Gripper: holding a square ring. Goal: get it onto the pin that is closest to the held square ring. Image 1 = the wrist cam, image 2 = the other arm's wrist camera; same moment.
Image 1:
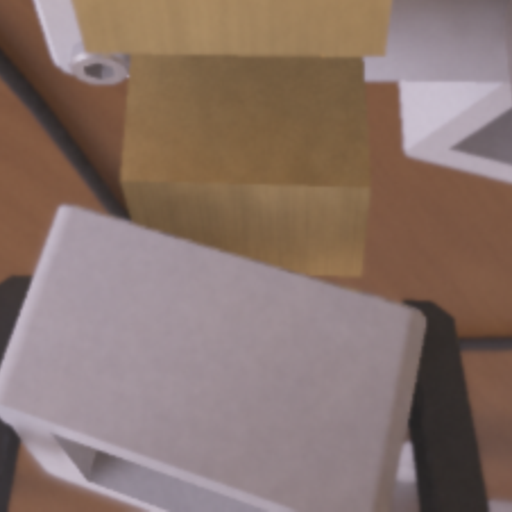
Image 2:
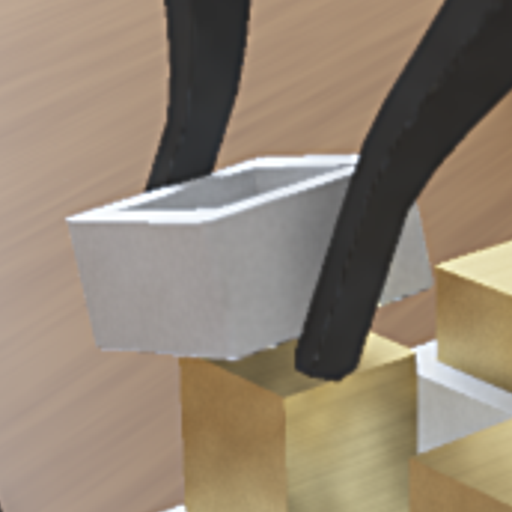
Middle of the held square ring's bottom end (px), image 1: (242, 308)
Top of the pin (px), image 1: (248, 231)
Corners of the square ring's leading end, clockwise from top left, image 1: (58, 198), (429, 310), (401, 403), (104, 306)
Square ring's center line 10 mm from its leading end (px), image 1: (205, 444)
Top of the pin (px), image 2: (297, 350)
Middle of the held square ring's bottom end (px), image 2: (263, 318)
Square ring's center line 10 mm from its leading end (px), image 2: (242, 224)
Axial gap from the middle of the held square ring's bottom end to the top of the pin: 4.5 mm
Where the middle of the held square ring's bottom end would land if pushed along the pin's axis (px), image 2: (264, 358)
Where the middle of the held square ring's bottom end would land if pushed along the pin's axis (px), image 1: (242, 250)
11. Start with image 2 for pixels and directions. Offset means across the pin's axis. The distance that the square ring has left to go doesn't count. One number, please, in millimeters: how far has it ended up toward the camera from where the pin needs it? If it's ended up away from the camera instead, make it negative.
+2.0 mm
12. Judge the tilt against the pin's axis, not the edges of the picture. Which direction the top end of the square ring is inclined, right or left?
It is inclined to the left.
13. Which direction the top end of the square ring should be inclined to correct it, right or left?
It should be inclined to the right.
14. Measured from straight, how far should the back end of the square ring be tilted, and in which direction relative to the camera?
10°, toward the camera
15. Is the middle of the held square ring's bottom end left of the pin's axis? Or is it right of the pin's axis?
Left
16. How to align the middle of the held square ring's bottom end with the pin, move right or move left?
Right
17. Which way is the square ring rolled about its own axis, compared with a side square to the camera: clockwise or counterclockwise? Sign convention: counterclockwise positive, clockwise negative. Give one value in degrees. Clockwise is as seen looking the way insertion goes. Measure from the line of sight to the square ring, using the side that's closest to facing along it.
34
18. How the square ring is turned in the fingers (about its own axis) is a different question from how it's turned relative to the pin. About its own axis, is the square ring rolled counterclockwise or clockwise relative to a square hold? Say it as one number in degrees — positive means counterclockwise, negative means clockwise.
4
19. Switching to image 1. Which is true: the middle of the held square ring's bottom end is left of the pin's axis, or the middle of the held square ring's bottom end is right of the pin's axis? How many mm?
0.4 mm left
